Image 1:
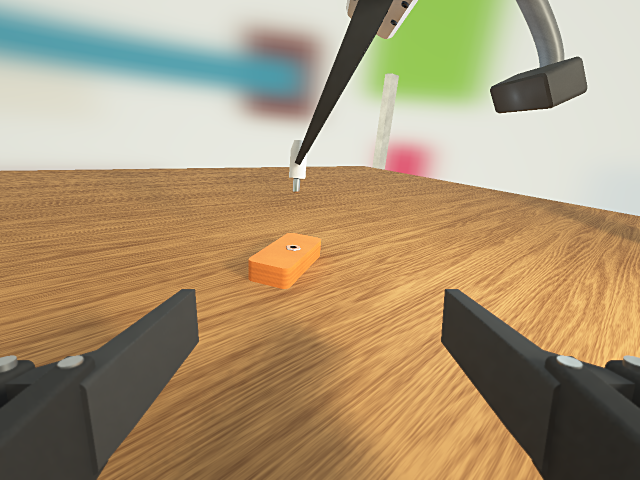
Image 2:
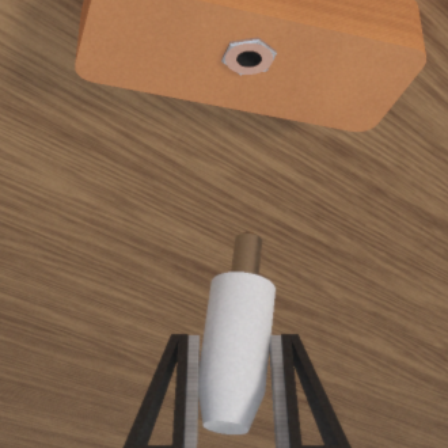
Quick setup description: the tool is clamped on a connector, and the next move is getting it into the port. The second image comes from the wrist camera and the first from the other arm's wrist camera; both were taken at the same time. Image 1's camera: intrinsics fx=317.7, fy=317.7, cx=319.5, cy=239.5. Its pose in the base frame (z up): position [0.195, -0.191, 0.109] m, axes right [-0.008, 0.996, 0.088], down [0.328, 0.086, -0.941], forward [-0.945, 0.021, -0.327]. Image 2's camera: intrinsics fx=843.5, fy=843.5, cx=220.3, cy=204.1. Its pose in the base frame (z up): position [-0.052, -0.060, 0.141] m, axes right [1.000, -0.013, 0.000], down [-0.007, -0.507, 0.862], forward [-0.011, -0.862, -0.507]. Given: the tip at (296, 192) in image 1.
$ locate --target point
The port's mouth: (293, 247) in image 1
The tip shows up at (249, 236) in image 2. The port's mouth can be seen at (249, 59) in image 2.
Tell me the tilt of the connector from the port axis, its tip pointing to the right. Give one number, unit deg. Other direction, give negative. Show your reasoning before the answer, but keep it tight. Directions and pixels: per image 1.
Tip at (296, 192)
30 mm back along its center line: (298, 152)
If it were straight, that would be at (298, 152)
The difference has a component of 0.3 px to the right
At about 1.35 px/mm, that's 0.3 / 1.35 = 0.2 mm
Its tail end leans asin(0.2 / 30) = 0° that way
=> 0
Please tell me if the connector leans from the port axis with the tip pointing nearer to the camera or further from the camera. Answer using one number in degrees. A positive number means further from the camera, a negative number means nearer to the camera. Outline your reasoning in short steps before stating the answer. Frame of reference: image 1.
If it were straight, the connector would be seen about 79° from end-on
It's seen about 86° from end-on
Its tail end leans 86 - 79 = 7° further from the camera, so its tip points nearer to the camera
=> -7
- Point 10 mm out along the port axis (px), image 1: (294, 235)
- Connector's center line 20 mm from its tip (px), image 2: (237, 330)
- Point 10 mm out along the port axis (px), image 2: (249, 94)
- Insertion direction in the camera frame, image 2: [0.00, -0.86, 0.51]
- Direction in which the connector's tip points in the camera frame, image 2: [0.12, -0.86, 0.50]
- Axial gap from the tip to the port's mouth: 44.8 mm
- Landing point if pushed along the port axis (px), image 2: (245, 61)
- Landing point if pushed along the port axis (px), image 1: (292, 246)
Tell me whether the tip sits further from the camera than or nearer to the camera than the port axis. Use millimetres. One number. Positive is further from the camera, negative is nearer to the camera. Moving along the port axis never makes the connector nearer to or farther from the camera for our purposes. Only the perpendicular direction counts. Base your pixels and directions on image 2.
0.7
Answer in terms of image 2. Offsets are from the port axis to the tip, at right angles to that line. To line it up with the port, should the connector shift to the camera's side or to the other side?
the camera's side
